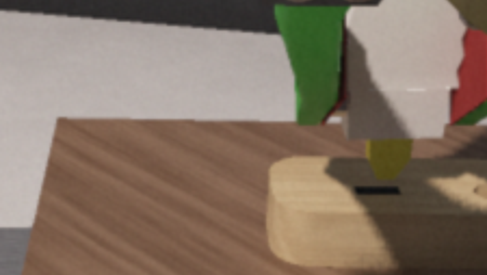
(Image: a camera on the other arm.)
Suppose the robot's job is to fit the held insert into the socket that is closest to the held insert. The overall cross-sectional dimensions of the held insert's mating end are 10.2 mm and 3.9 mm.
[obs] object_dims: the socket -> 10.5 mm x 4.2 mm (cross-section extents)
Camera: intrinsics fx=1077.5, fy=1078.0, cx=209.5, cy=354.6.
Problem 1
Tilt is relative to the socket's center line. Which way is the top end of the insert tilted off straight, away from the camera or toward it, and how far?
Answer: Toward the camera, 4.7 degrees
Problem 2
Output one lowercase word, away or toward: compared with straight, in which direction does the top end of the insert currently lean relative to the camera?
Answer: toward
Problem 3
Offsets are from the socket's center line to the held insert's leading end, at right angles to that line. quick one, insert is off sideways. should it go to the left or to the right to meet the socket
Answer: to the left
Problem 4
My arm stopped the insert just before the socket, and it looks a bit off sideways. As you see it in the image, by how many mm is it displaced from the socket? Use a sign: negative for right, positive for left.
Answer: -1.5 mm
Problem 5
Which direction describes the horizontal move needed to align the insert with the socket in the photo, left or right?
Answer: Left
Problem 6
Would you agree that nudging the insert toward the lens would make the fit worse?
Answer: No
